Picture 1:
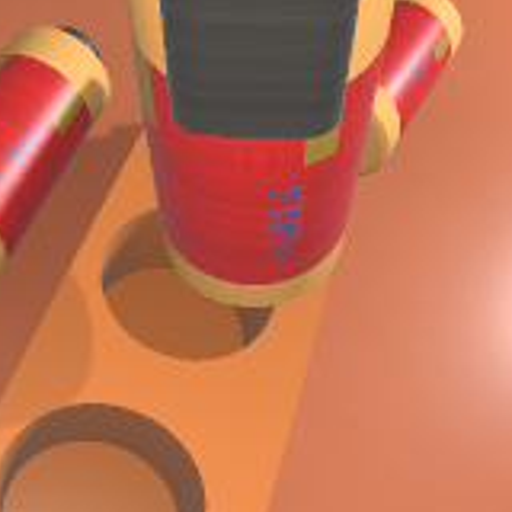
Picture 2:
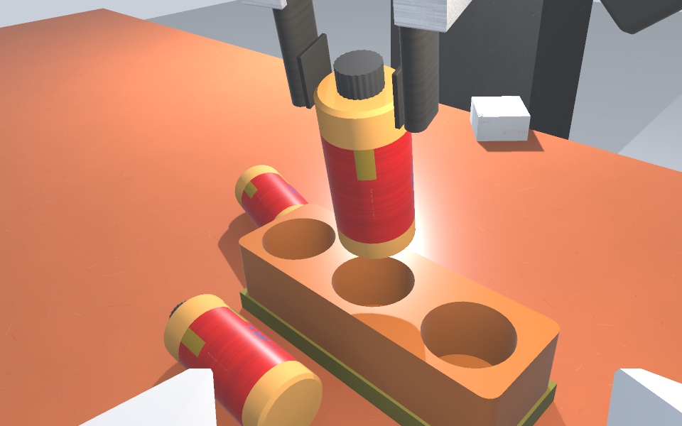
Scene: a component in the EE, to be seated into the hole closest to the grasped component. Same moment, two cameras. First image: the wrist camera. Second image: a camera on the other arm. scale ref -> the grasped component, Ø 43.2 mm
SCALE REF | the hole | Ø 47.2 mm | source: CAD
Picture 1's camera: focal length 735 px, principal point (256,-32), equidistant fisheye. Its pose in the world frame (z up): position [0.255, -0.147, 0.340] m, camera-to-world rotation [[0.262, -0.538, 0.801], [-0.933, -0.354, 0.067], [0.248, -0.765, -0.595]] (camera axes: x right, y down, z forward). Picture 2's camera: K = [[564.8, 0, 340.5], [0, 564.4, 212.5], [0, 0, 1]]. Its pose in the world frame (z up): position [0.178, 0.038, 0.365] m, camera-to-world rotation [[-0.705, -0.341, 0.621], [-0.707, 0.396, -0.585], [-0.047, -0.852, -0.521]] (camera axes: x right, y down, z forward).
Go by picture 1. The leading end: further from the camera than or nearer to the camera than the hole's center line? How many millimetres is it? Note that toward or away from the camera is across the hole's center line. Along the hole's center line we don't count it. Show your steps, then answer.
Picture 1: leading end at (253,229), hole at (190,279)
Picture 2: leading end at (376,232), hole at (373,279)
Let g be the gap along the axis, d the offset away from picture 1's camera, and s the offset to the right in picture 1
s ≈ 9.3 mm
In picture 1 it looks 16.9 mm out along the axis: 0.48 g + 0.87 d - 0.04 s = 16.9
In picture 2 it looks 26.3 mm out along the axis: 0.79 g + 0.45 d + 0.43 s = 26.3
Solving: g = 24.7 mm, d = 6.2 mm
Answer: 6.2 mm further

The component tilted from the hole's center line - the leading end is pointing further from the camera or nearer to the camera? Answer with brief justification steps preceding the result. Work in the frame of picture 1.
Leading end at (253,229)
30 mm back along its center line: (255,160)
If it were straight, that would be at (287,158)
The difference has a component of 12.6 px nearer to the camera
At about 3.61 px/mm, that's 12.6 / 3.61 = 3.5 mm
Its back end leans asin(3.5 / 30) = 7° that way, so its leading end points further from the camera
Answer: further

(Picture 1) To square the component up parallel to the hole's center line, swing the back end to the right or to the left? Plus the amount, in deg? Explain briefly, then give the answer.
Leading end at (253,229)
30 mm back along its center line: (255,160)
If it were straight, that would be at (287,158)
The difference has a component of 29.0 px to the left
At about 4.74 px/mm, that's 29.0 / 4.74 = 6.1 mm
Its back end leans asin(6.1 / 30) = 12° that way, so its leading end points to the right
Answer: 12 deg right

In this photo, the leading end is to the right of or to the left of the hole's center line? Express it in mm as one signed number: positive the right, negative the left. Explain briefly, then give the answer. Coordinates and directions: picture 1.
Leading end at (253,229), hole at (190,279)
Gap along the axis ≈ 25.1 mm
Pushed straight in, it lands at (230,276)
Its miss has a component of 35.0 px to the right
Scale that way ≈ 3.77 px/mm
Offset = 35.0 / 3.77 = 9.3 mm
Answer: 9.3
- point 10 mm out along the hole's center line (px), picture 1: (197,261)
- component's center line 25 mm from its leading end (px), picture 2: (373,199)
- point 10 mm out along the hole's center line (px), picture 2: (372,265)
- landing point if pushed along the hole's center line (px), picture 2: (377,267)

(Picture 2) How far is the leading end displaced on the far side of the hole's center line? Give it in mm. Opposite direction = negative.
10.7

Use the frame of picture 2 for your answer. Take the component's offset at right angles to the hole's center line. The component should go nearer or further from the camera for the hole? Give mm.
Nearer, 10.7 mm.
